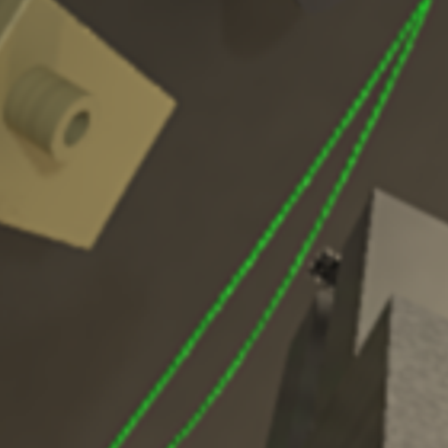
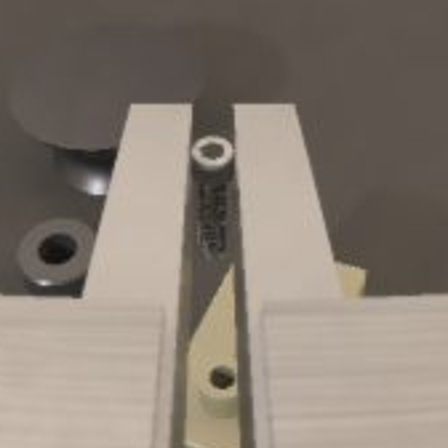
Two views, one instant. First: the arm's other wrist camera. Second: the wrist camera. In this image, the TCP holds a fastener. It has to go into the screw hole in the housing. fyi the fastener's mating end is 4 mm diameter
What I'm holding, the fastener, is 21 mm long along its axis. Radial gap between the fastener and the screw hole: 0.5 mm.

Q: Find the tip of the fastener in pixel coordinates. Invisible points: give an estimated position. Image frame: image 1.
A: [316, 261]

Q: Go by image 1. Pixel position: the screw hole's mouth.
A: [76, 128]

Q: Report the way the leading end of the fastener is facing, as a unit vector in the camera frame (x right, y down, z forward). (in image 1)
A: [-0.83, -0.54, 0.13]

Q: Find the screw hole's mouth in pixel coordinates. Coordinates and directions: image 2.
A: [222, 377]

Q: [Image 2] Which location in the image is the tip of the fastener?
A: [212, 250]

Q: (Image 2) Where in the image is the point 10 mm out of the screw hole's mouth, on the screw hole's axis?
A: [219, 350]

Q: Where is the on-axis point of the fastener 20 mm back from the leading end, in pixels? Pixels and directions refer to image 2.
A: [212, 158]

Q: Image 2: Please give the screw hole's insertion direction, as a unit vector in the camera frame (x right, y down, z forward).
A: [0.05, 0.75, 0.66]

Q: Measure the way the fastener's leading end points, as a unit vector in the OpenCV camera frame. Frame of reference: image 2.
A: [0.00, 0.75, 0.66]

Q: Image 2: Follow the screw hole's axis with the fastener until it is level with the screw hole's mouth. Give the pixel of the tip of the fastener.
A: [222, 361]

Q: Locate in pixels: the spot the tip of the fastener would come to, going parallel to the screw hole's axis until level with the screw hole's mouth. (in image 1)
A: [92, 125]

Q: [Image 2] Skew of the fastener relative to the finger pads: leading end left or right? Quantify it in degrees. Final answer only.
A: 0°

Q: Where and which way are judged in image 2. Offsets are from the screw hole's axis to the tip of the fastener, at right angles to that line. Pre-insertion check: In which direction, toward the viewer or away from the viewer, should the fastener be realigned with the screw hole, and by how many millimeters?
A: Toward the viewer, 3.3 mm

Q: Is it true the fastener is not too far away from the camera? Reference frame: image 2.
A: No
